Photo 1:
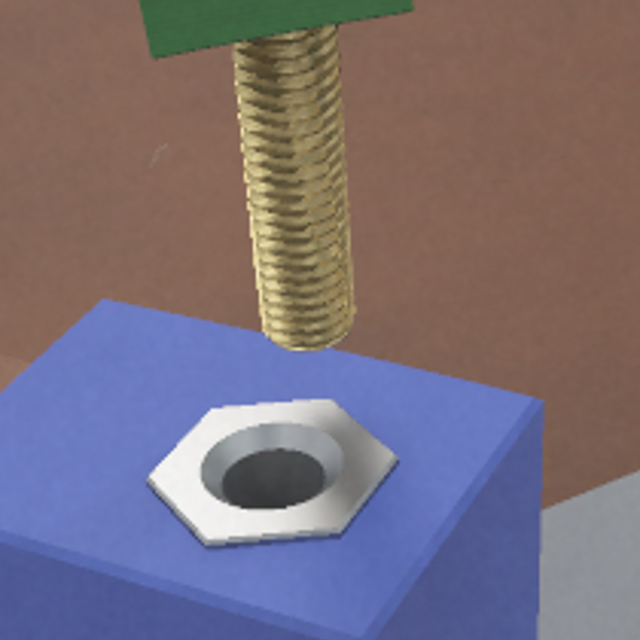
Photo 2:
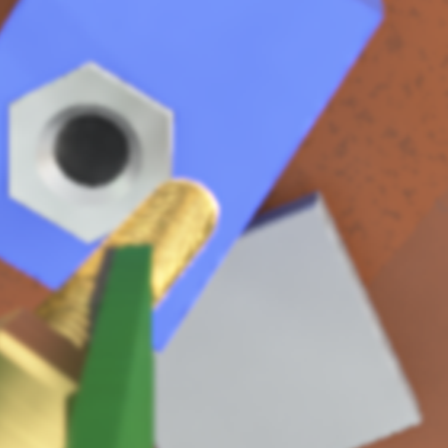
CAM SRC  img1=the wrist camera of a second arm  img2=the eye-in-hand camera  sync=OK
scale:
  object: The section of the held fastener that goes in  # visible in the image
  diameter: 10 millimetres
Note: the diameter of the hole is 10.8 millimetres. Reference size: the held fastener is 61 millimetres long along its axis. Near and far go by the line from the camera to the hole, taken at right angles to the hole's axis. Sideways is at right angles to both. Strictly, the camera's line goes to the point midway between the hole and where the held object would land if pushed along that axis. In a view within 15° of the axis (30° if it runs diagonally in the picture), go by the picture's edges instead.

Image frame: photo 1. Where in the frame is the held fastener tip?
(308, 323)
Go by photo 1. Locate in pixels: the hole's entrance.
(271, 464)
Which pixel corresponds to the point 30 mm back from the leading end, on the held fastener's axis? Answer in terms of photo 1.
(289, 92)
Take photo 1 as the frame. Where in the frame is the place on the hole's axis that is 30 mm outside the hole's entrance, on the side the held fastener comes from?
(243, 206)
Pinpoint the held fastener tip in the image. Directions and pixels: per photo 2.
(183, 212)
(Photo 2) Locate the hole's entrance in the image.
(89, 155)
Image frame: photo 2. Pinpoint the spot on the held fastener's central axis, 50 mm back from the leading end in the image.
(39, 376)
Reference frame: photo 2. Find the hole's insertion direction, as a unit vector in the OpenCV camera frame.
[0.03, -0.18, 0.98]
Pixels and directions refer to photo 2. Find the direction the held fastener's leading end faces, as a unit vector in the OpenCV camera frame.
[0.21, -0.17, 0.96]
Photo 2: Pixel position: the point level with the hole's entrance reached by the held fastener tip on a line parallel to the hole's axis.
(190, 193)
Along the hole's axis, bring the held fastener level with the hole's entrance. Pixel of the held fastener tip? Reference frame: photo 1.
(313, 383)
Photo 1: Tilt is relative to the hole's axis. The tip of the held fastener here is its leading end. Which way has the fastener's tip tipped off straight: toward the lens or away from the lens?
Away from the lens, by 10°.
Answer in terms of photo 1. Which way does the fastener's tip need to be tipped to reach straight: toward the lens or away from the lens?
Toward the lens, by 10°.
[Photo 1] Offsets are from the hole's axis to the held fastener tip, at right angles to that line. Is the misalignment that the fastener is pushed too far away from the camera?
Yes
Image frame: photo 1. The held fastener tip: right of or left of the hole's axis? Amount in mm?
right, 5 mm
